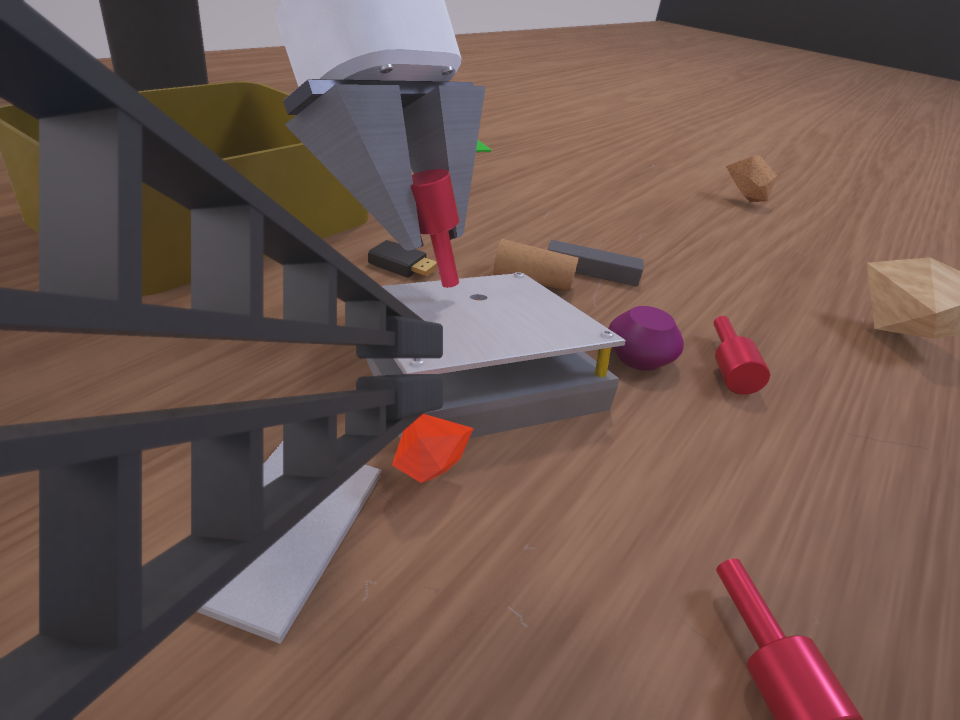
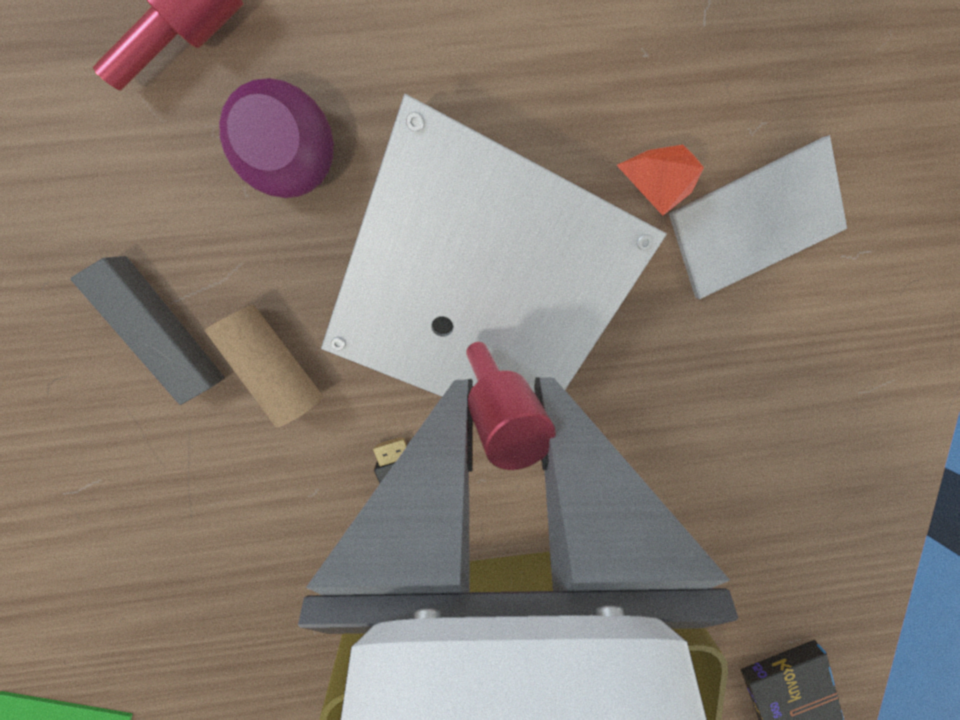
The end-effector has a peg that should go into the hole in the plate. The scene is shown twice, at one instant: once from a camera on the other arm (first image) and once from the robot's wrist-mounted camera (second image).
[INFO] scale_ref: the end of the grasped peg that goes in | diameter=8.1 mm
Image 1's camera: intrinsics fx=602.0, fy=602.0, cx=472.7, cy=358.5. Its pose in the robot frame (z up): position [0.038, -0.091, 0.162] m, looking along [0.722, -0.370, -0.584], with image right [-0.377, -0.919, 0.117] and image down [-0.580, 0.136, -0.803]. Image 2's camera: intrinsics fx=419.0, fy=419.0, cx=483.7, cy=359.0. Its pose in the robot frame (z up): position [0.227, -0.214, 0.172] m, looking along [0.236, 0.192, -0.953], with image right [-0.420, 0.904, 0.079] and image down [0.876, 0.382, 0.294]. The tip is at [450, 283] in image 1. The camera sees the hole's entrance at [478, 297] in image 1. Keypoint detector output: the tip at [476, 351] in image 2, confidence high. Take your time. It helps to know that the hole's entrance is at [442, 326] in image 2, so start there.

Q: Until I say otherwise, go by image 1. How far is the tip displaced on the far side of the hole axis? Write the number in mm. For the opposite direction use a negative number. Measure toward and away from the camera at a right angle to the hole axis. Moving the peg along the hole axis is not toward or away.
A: -5.4
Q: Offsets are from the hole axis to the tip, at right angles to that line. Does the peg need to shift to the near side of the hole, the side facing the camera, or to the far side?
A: far
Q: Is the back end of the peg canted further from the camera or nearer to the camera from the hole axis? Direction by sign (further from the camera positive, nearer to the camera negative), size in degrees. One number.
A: -8
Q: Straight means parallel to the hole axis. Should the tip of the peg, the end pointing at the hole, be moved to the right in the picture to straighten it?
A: No
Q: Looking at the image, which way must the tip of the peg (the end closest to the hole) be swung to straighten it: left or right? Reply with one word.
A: left
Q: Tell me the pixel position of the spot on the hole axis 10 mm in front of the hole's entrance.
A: [479, 276]
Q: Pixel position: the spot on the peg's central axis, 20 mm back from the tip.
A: [441, 243]
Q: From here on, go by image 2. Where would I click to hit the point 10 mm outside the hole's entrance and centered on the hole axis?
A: [439, 337]
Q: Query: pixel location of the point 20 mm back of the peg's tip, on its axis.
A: [491, 382]
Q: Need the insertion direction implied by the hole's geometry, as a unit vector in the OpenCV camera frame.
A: [0.00, -0.45, 0.89]
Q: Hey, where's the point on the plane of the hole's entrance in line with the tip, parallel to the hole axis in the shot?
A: [477, 342]
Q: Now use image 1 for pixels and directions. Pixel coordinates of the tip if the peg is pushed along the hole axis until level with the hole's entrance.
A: [450, 300]
